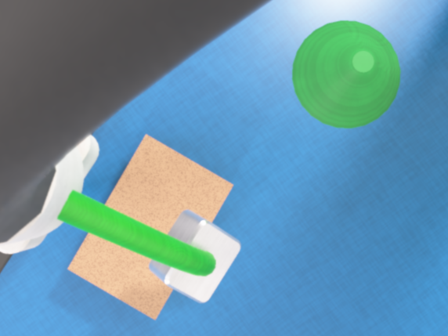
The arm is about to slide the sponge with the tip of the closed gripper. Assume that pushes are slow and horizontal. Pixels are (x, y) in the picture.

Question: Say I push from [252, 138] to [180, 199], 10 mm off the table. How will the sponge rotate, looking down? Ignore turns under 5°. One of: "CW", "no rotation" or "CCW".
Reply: no rotation
